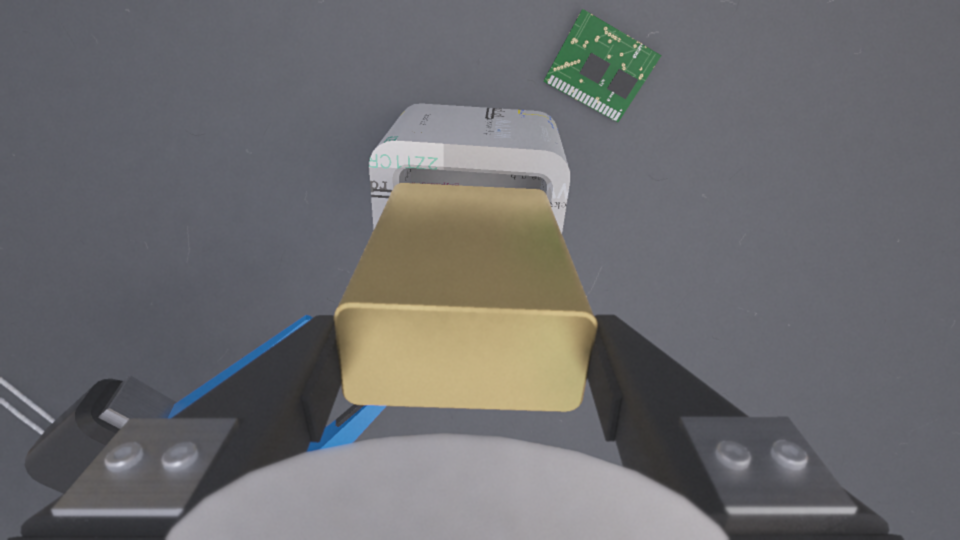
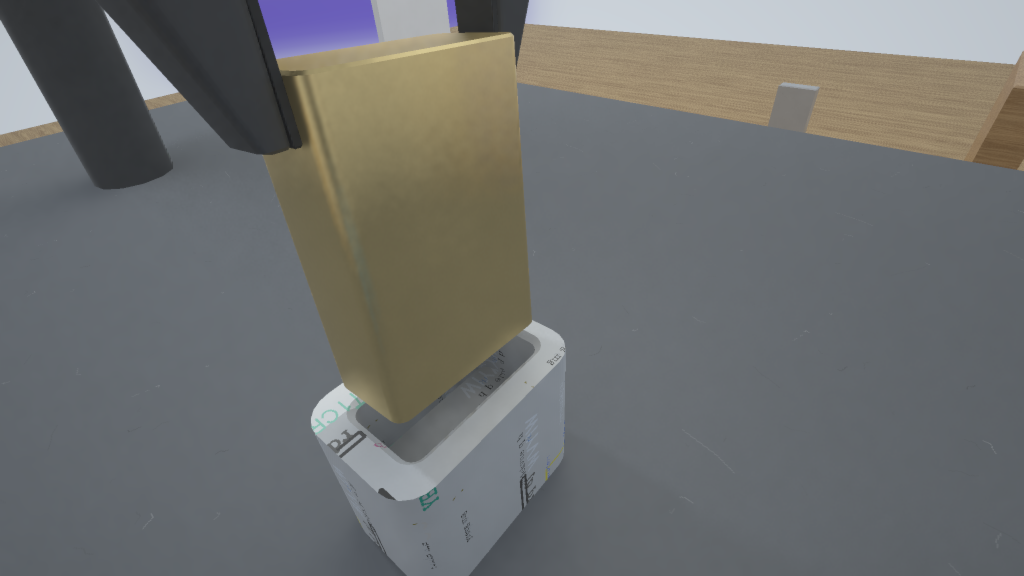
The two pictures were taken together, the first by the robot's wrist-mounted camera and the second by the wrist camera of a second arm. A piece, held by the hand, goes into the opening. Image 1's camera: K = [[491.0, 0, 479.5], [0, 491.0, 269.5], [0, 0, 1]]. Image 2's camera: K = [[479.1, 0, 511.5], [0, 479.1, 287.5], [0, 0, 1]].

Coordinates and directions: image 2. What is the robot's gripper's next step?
Tilt the piece's rear end 5° nearer to the camera, pivoting on its leading end. Then slide it straight in.
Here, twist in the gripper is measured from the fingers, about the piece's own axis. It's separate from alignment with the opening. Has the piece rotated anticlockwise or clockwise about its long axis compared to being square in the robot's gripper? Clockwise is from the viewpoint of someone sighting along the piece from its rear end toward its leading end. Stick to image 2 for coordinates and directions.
Clockwise
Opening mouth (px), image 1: [471, 209]
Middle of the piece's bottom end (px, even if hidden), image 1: [469, 221]
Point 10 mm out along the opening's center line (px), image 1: [469, 220]
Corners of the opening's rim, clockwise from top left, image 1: [397, 168], [548, 179], [540, 246], [400, 237]
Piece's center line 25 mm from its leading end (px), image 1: [468, 251]
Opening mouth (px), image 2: [449, 375]
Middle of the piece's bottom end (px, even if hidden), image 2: [444, 350]
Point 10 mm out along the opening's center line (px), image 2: [444, 352]
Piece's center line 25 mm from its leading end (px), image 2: [430, 278]
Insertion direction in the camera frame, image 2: [0.06, 0.79, 0.61]
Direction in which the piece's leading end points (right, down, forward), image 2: [0.07, 0.84, 0.53]
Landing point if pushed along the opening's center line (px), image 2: [449, 375]
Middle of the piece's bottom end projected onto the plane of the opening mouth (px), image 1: [471, 209]
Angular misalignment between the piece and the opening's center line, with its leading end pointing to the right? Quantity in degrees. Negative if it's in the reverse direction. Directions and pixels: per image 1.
-3
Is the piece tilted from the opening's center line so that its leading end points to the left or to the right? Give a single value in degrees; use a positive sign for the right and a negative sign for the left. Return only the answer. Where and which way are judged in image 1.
-3
